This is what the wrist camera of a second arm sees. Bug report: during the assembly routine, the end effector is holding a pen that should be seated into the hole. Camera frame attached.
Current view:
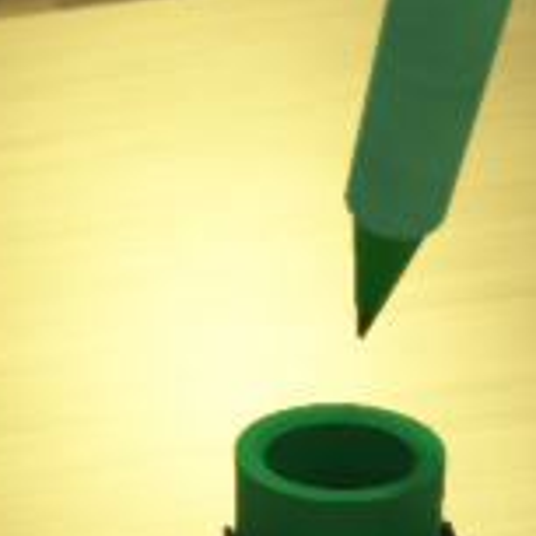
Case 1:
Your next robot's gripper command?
Tilt the pen's tail end 7.9 degrees left and 27.6 degrees away from the camera, pivoting on its leading end. Shift the pen 7.1 mm towards the camera. Then push it straight in.

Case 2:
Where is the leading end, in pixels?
[360, 335]

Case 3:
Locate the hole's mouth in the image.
[339, 448]

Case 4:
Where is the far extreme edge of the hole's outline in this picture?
[341, 414]

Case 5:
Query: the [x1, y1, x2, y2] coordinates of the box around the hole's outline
[263, 414, 416, 485]

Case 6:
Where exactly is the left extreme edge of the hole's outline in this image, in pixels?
[263, 445]

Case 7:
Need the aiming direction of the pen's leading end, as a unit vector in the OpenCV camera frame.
[-0.09, 0.60, 0.80]

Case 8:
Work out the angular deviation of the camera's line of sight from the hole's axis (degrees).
62.4 degrees

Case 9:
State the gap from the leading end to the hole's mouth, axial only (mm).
6.8 mm

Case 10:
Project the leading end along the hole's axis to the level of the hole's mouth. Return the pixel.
[358, 410]
